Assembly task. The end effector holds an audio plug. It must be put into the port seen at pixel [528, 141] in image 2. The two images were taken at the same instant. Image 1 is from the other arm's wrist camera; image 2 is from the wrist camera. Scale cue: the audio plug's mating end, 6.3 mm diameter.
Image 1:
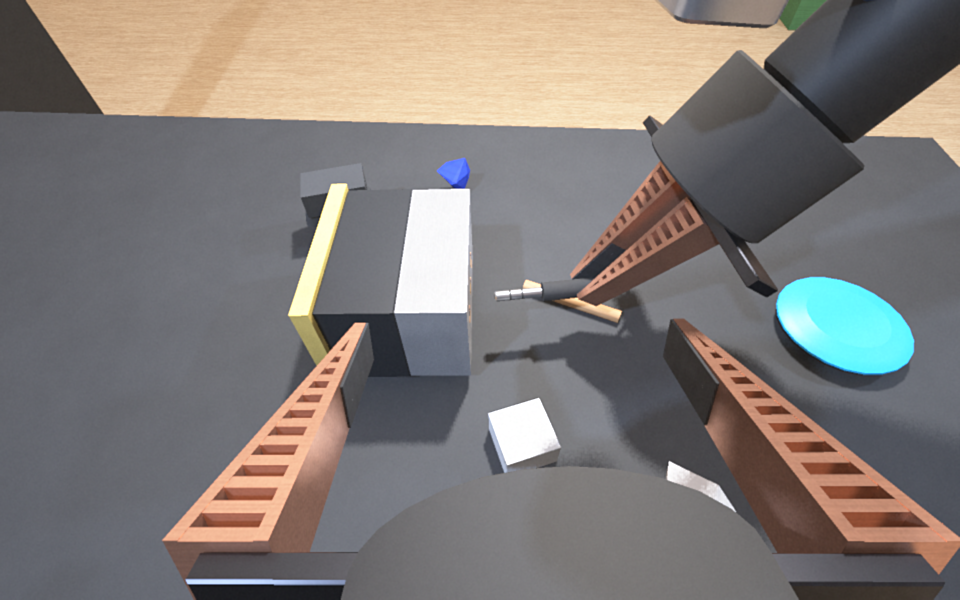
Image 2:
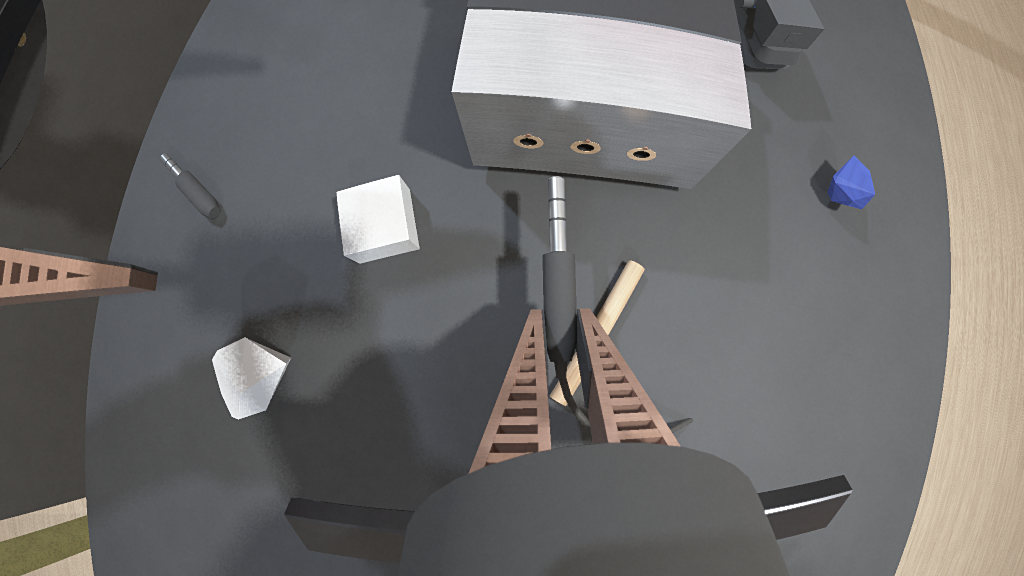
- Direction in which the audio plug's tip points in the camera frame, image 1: [-0.99, 0.10, -0.03]
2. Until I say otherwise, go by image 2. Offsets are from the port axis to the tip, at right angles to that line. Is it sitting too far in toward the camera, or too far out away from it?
Too far in toward the camera
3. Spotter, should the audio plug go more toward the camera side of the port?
No
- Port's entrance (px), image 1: (469,314)
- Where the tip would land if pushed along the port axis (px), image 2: (558,141)
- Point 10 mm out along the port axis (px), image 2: (526,164)
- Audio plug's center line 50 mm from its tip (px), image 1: (573,288)
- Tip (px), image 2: (555,178)
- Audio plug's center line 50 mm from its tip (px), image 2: (560,309)
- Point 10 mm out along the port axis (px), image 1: (486,314)
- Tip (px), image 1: (494,296)
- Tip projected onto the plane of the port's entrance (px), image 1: (470,296)
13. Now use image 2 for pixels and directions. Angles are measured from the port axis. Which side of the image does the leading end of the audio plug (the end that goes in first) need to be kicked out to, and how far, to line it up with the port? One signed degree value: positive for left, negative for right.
-6°
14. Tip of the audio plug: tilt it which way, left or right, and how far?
6° to the right
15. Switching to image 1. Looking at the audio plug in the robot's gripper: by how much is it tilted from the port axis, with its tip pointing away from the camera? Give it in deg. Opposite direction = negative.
-4
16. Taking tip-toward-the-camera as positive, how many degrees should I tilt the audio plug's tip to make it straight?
-4 degrees
